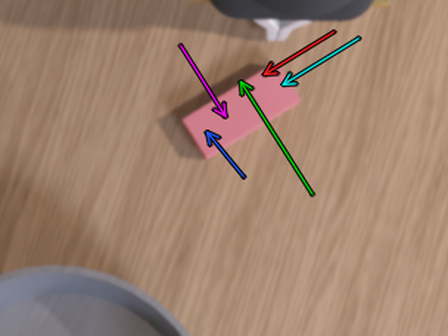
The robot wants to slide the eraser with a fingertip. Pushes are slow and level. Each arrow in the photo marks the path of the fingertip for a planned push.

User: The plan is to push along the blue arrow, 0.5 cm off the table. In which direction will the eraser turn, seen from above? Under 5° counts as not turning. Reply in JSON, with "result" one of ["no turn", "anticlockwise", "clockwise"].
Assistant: {"result": "clockwise"}
